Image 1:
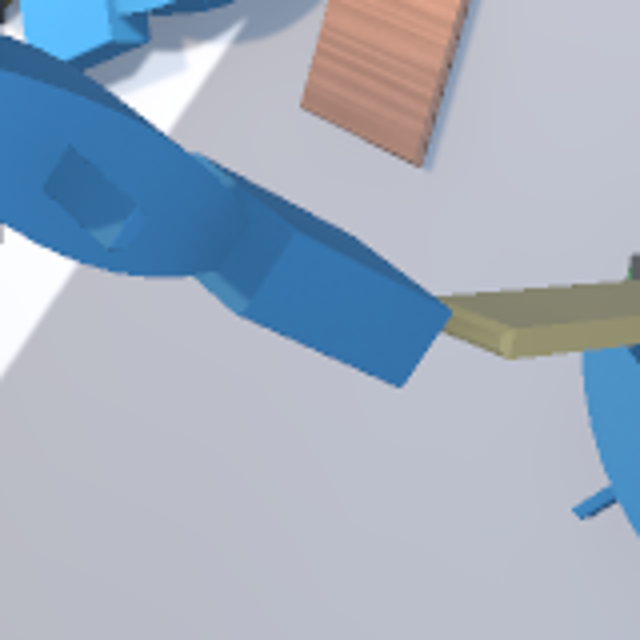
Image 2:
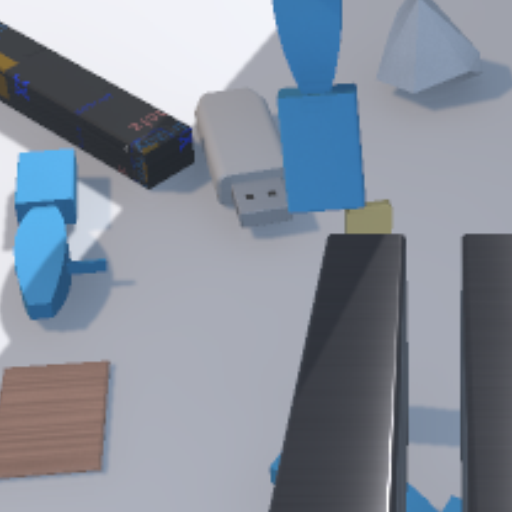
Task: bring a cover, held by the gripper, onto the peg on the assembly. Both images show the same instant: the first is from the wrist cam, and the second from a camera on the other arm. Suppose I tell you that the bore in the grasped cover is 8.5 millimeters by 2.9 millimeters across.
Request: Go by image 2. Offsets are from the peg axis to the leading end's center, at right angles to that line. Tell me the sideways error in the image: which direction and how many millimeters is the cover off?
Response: Left, 7.1 mm
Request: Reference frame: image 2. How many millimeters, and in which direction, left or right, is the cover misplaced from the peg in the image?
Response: 7.1 mm, left
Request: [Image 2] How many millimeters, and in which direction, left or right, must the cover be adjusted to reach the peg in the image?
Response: 7.1 mm, right
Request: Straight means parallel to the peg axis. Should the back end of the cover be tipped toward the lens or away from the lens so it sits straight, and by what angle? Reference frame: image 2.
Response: Toward the lens, 20°
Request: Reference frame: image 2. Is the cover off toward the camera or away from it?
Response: toward
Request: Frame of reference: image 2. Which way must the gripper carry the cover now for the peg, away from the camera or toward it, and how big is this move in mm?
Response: Away from the camera, 2.4 mm.
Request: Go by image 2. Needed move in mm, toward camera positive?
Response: -2.4 mm
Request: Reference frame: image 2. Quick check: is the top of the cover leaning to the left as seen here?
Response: Yes.
